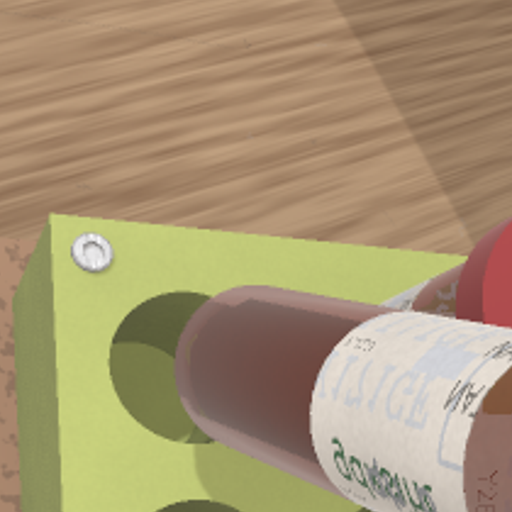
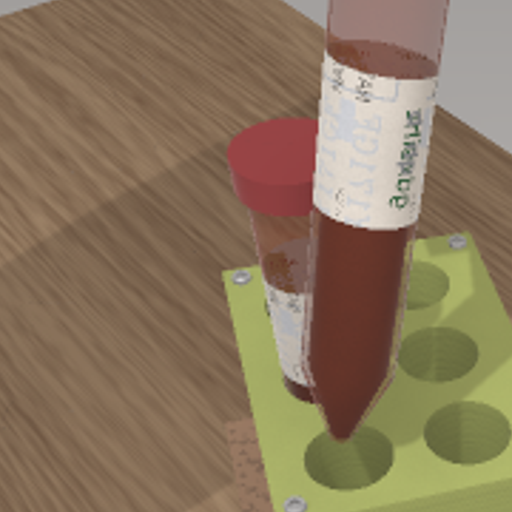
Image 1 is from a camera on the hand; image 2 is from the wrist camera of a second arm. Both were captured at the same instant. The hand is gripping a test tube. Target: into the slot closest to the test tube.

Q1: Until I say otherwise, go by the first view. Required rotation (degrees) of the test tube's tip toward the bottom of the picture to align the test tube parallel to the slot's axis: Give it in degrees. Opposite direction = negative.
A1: 13

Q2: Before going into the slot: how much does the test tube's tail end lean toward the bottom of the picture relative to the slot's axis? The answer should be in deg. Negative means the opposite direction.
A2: 13

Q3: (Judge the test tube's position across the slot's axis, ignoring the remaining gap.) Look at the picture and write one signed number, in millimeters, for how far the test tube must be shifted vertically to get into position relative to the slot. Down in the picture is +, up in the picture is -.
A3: +1.5 mm

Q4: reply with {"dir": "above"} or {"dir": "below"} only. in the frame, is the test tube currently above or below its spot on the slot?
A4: {"dir": "above"}
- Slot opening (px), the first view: (192, 368)
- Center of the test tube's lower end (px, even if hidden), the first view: (204, 352)
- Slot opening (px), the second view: (349, 456)
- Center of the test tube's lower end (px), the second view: (340, 436)
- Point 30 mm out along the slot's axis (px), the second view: (336, 375)
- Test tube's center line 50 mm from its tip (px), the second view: (359, 263)
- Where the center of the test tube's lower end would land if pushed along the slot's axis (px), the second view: (343, 456)
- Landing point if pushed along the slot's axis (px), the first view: (194, 359)

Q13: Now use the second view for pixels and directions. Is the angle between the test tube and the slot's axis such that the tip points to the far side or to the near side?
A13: Near side

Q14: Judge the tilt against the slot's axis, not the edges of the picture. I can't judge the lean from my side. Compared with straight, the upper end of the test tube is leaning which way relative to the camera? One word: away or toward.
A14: away
